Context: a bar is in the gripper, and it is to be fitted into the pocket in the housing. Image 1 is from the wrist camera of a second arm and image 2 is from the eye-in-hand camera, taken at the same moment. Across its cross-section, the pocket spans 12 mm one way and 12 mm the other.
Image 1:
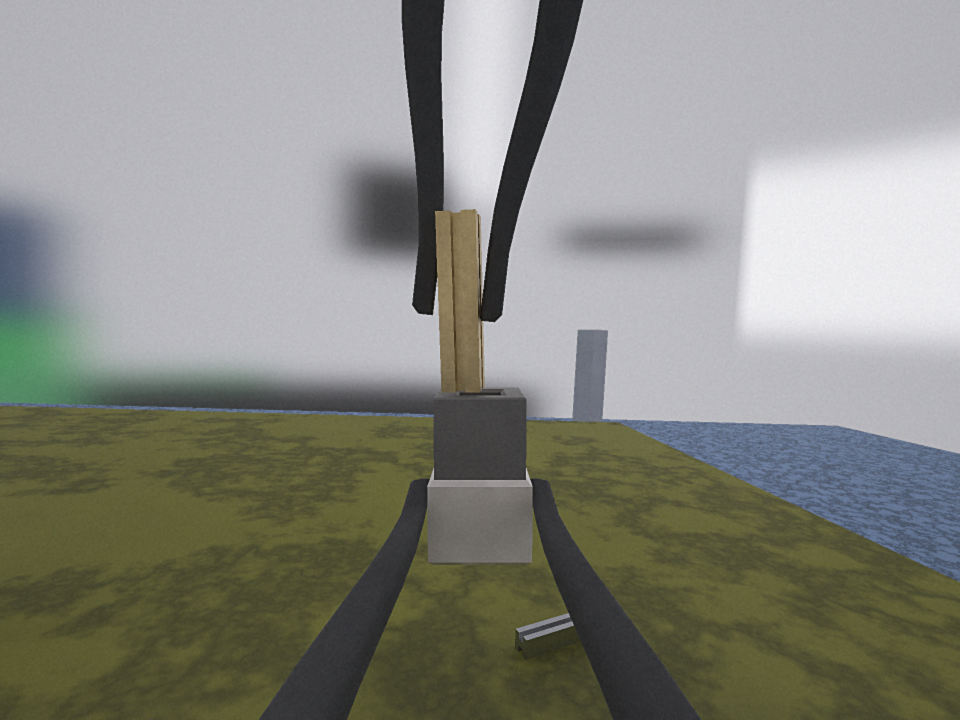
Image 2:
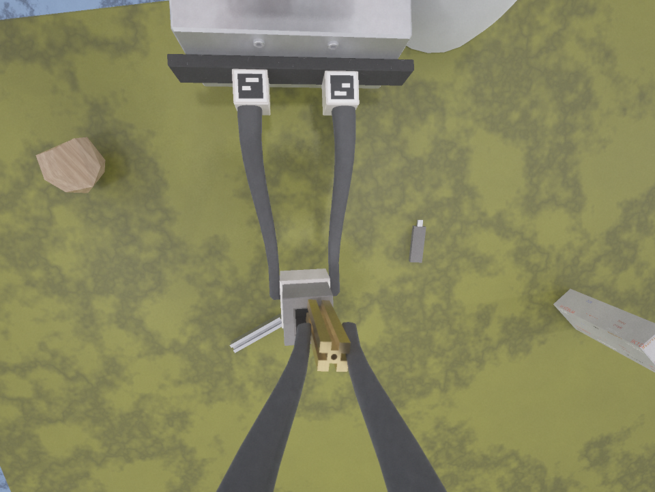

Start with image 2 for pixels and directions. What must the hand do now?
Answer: Swing the bar's tail end 3° to the far side, pivoting on its tip. Twist it 8° counterclockwise, as seen from its tail end. Move the bar 5.1 mm left and 4.9 mm to the far side. Then push it straight in.
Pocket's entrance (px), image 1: [480, 392]
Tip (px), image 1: [463, 389]
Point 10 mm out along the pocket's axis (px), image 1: [480, 355]
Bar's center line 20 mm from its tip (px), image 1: [461, 313]
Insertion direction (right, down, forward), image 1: [0.00, 1.00, 0.06]
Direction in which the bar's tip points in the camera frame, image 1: [0.02, 0.99, 0.11]
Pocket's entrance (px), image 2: [308, 321]
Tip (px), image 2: [317, 310]
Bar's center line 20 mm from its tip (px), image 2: [323, 327]
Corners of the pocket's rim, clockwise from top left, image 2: [295, 309], [321, 308], [321, 332], [296, 334]
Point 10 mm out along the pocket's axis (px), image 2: [310, 330]
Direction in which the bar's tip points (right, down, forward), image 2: [-0.15, -0.14, 0.98]
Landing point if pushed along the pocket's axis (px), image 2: [317, 309]
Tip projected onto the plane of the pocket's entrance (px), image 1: [463, 394]
